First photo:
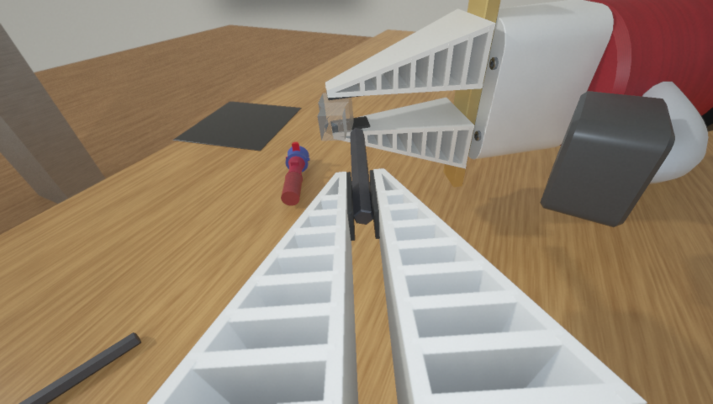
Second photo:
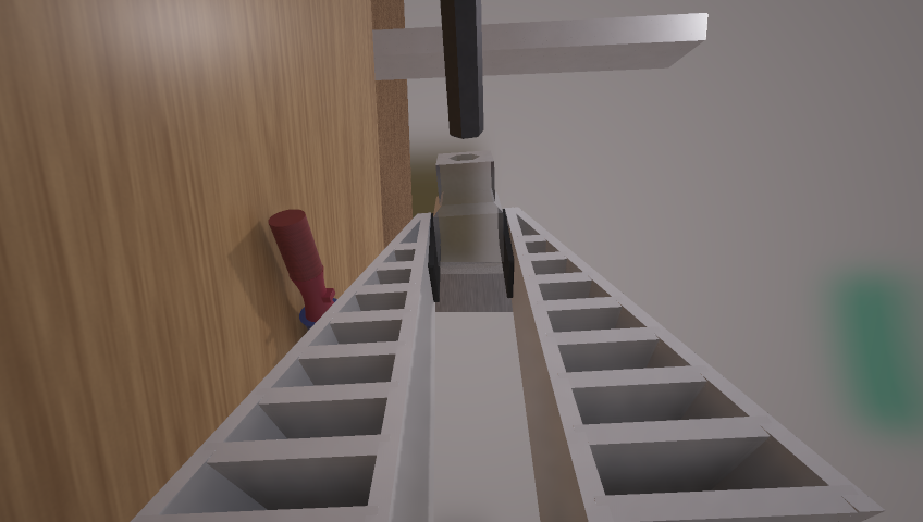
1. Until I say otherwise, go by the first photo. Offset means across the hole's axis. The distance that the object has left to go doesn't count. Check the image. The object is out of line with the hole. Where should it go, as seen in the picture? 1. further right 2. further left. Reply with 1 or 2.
2
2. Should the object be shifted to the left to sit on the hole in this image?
Yes
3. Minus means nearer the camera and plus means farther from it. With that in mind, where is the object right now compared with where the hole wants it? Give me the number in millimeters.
-5 mm
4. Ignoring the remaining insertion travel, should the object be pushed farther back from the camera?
Yes.
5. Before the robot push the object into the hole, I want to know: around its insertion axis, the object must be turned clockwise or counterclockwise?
Clockwise
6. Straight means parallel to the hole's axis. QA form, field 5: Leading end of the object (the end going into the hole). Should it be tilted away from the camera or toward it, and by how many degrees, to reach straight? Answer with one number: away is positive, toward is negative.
-3°
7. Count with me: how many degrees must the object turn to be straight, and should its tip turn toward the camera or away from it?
3 degrees, toward the camera.
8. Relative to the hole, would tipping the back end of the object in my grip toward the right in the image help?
No
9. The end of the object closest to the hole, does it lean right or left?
It leans left.
